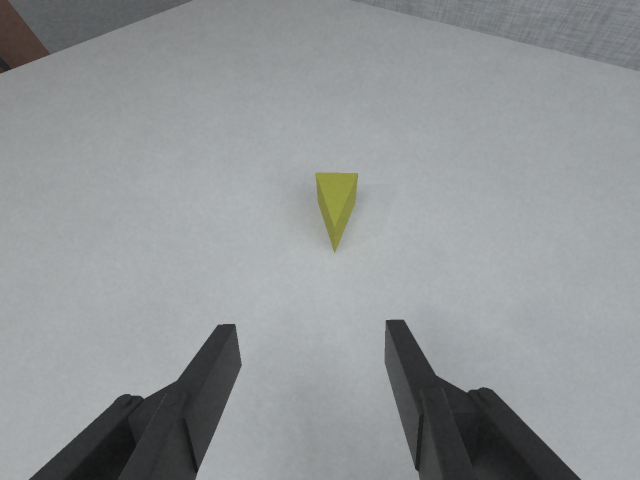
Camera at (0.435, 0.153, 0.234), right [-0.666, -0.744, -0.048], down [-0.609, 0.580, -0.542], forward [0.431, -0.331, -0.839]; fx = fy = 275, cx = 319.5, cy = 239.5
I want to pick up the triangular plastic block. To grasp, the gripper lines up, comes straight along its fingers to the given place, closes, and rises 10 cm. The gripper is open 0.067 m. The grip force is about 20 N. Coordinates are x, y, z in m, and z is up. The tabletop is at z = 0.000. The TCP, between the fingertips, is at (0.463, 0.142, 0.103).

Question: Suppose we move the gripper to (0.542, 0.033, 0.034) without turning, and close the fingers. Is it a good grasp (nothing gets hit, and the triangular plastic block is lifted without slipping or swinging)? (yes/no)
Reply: yes

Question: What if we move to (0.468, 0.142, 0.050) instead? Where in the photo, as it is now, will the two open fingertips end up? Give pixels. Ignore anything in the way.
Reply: (259, 358) and (366, 356)

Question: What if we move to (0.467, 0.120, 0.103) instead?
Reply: (271, 309) and (408, 305)

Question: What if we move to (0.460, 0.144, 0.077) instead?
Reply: (253, 364) and (379, 361)

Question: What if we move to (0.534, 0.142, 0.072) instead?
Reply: (195, 273) and (295, 270)

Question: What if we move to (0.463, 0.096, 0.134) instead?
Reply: (308, 253) and (469, 248)

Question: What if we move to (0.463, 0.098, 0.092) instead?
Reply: (312, 293) and (436, 289)

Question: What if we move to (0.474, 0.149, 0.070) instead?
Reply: (235, 353) and (352, 350)

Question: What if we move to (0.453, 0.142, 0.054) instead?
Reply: (272, 376) and (385, 374)
